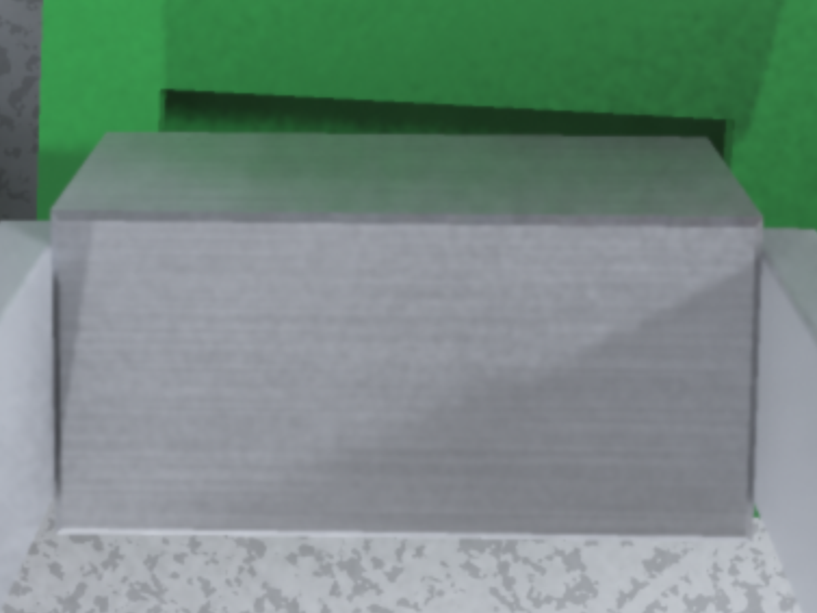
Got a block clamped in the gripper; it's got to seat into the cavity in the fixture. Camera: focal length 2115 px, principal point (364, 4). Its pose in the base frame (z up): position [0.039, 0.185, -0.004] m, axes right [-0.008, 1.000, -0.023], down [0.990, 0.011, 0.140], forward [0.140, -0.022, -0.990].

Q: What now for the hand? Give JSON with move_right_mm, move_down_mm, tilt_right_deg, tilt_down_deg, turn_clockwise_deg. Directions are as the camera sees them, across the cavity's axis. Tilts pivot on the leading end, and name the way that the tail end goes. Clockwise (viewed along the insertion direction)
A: {"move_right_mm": 3.4, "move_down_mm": 0.1, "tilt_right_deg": 0, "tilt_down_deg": 0, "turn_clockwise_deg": 3}

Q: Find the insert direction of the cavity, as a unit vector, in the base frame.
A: [0.00, 0.00, -1.00]

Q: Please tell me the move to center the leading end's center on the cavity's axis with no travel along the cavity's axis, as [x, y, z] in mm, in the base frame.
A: [0.1, 3.4, 0.0]

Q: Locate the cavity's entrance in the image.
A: (438, 240)

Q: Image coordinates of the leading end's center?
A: (404, 271)

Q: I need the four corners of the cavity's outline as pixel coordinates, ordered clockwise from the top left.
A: (159, 88), (734, 119), (714, 390), (149, 358)

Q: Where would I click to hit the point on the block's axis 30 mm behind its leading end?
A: (404, 369)

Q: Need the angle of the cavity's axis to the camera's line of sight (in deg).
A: 14.4 degrees

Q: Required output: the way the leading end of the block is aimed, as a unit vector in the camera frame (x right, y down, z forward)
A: [0.02, -0.14, 0.99]

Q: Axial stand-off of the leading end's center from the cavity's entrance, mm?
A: Hard to tell from nearly end-on: about 9 to 31 mm. A side view would help.

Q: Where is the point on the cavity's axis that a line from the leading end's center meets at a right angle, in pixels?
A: (440, 272)
